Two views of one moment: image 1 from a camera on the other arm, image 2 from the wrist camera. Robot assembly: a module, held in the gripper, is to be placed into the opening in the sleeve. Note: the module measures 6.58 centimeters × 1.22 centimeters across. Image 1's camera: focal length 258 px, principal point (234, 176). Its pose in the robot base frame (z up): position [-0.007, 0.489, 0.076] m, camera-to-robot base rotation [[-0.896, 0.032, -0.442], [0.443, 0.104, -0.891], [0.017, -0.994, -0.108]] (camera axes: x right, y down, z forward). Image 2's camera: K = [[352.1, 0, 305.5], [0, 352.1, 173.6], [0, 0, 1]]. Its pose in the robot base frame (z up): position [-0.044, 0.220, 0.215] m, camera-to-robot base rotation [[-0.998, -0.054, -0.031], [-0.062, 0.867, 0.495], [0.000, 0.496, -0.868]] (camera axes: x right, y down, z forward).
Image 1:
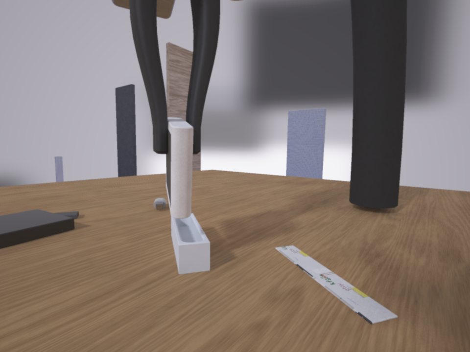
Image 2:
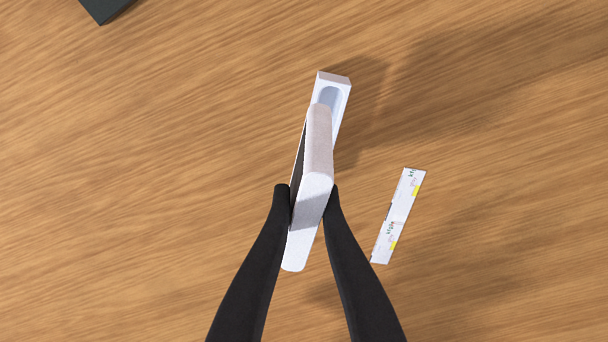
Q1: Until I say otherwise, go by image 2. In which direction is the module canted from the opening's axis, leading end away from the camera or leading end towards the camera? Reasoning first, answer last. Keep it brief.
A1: If it were straight, the module would be seen about 27° from end-on
It's seen about 37° from end-on
Its back end leans 37 - 27 = 10° away from the camera, so its leading end points towards the camera
So: Towards
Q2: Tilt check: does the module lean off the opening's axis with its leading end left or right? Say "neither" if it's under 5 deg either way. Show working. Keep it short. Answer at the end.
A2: Leading end at (307, 154)
50 mm back along its center line: (304, 221)
If it were straight, that would be at (308, 206)
The difference has a component of 5.4 px left
At about 2.27 px/mm, that's 5.4 / 2.27 = 2.4 mm
Its back end leans asin(2.4 / 50) = 3° that way, so its leading end points right
So: neither
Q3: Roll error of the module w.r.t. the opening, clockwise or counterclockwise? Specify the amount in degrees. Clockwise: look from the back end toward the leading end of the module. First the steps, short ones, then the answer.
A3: Across its leading end, its midline runs from (298, 152) to (317, 156)
Matched to the opening, that would run from (298, 152) to (317, 156)
So it's rolled about 0°
So: 0 deg
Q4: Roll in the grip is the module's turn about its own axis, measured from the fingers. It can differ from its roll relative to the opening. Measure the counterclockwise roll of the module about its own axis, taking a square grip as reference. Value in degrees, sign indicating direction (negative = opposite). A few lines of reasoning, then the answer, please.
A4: Across its leading end, its midline runs from (298, 152) to (317, 156)
Square in the fingers, that would run from (297, 154) to (318, 154)
So it's rolled about 12° clockwise
So: -12
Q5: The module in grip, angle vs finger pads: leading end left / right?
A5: Right
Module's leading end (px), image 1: (176, 198)
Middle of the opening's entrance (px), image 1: (187, 225)
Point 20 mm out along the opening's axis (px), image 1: (187, 199)
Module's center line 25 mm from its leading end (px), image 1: (177, 164)
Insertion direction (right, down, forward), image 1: [-0.02, 0.99, 0.11]
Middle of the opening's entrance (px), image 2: (320, 140)
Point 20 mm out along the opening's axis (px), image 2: (321, 154)
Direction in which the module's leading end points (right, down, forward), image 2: [0.04, -0.64, 0.76]
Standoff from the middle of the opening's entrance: 20.9 mm
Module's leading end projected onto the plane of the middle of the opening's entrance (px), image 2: (307, 139)
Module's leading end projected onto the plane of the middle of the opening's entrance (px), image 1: (177, 227)
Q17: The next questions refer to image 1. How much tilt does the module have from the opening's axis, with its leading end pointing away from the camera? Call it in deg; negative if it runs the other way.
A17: 11
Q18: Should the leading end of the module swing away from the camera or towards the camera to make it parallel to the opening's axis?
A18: Towards
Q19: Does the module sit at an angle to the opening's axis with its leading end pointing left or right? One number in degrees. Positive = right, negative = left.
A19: -1
